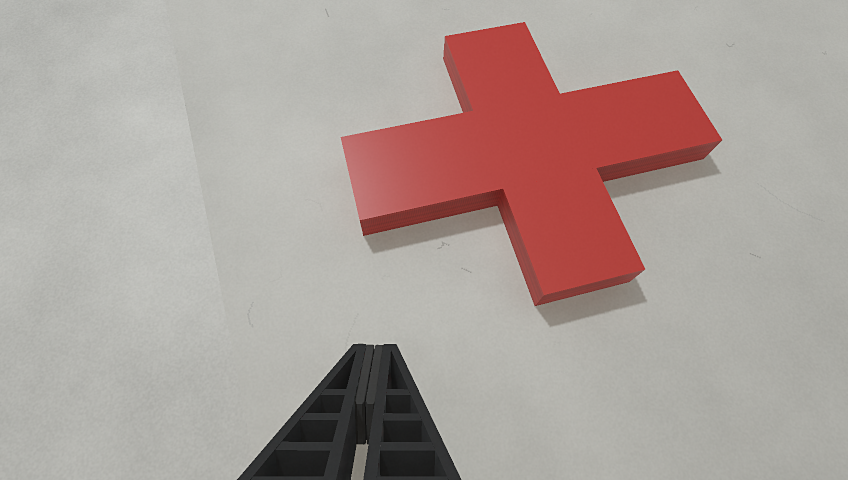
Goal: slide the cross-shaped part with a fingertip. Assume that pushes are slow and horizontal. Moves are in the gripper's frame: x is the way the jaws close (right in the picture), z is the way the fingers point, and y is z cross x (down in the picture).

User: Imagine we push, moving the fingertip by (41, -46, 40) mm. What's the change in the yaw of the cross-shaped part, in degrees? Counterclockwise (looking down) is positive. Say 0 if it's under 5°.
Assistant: 0

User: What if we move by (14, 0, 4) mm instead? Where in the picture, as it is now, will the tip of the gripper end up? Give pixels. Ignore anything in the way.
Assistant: (429, 354)
